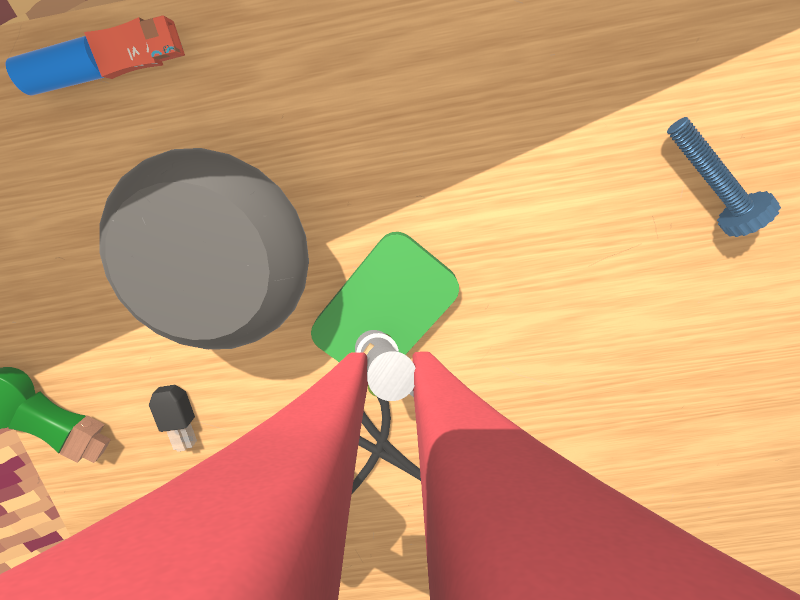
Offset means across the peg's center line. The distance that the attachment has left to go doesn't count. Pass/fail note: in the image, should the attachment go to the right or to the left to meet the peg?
To the right
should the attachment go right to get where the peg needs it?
yes
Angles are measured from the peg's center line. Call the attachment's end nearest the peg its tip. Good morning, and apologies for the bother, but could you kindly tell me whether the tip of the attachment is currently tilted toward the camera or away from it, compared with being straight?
Away
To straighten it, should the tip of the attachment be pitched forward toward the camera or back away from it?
The tip should be pitched forward toward the camera.
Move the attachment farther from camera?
Yes
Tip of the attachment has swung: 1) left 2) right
1
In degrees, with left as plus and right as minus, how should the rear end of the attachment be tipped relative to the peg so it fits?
+4.9°
